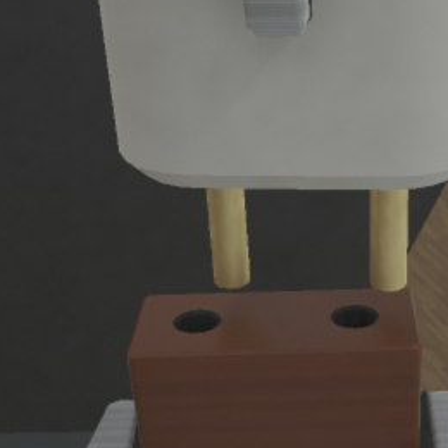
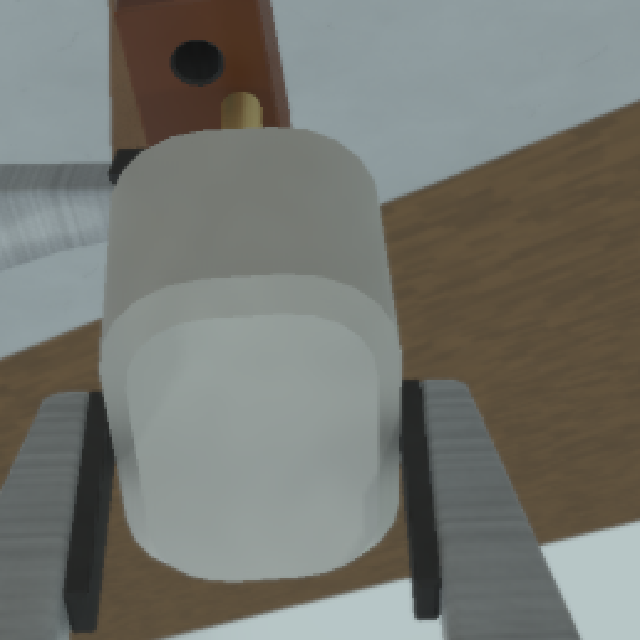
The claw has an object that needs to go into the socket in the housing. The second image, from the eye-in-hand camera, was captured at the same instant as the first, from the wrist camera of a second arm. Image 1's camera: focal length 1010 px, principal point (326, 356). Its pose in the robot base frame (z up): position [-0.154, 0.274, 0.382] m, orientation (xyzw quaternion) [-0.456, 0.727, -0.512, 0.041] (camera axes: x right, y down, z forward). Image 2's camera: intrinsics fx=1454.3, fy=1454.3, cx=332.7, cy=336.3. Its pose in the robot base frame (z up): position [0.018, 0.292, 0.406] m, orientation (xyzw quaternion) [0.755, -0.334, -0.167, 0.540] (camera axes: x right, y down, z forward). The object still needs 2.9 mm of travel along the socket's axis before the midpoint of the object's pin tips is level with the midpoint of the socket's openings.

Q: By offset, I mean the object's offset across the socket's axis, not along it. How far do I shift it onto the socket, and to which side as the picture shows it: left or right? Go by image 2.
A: 3.5 mm to the left
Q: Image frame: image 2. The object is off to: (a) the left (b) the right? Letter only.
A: b
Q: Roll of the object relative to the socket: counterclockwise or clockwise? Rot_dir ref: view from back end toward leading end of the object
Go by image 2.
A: Clockwise
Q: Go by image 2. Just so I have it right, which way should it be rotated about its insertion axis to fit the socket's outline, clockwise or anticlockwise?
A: Anticlockwise
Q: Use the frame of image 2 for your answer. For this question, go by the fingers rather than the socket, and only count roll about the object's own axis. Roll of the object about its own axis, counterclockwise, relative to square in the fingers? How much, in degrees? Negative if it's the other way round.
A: 0
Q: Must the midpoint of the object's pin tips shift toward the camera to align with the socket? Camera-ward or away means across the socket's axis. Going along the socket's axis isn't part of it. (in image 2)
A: Yes
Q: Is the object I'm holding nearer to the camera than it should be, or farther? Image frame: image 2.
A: It's farther than it should be.
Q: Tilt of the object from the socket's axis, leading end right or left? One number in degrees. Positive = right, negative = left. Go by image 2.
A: 0
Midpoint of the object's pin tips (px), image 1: (309, 285)
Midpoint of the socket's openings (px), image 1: (275, 318)
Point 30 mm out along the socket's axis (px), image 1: (260, 69)
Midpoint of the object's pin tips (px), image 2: (246, 177)
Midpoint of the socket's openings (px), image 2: (213, 135)
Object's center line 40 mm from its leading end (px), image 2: (257, 440)
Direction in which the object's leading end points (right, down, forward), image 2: [-0.07, -0.68, 0.73]
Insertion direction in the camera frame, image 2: [-0.07, -0.68, 0.73]
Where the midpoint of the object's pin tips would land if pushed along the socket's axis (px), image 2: (245, 162)
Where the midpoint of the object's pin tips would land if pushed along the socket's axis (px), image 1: (310, 306)
